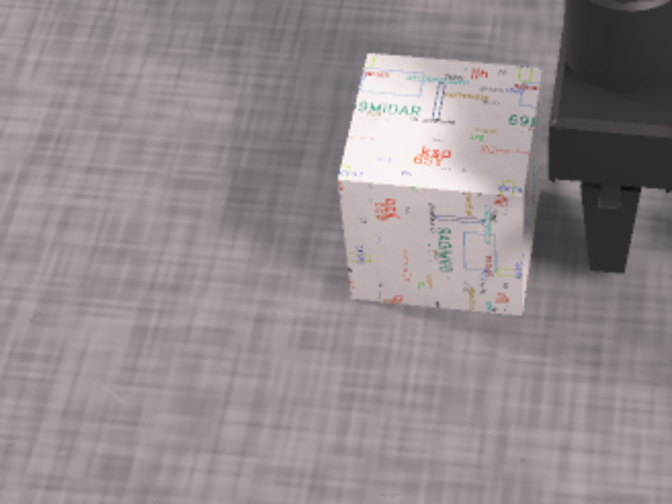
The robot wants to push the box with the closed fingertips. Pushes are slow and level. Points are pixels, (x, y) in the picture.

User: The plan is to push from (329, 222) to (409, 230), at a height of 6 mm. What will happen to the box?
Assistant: It slides along with almost no turn.

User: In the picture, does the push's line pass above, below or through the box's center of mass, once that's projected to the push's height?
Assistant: Through it
